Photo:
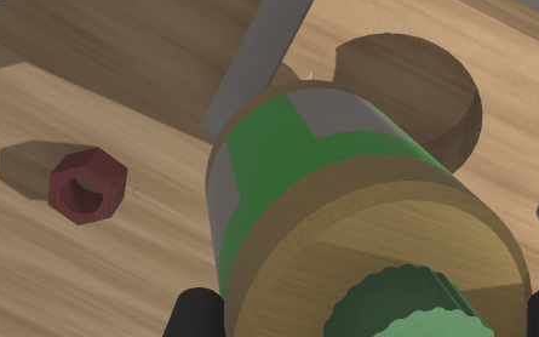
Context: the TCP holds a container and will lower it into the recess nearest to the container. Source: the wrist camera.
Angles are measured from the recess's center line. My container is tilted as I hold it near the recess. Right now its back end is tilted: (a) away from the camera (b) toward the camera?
b

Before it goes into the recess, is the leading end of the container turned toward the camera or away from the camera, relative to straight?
away

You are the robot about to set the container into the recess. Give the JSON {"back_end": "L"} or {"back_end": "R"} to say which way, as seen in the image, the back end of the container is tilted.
{"back_end": "R"}

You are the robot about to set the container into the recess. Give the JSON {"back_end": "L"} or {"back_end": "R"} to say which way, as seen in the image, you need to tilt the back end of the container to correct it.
{"back_end": "L"}

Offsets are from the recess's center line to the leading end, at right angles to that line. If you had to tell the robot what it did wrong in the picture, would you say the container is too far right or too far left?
I'd say it's too far left.

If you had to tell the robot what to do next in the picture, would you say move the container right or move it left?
I'd say move it right.

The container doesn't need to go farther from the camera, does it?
No, it doesn't.

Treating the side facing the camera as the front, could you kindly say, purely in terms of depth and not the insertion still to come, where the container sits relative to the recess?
Behind it
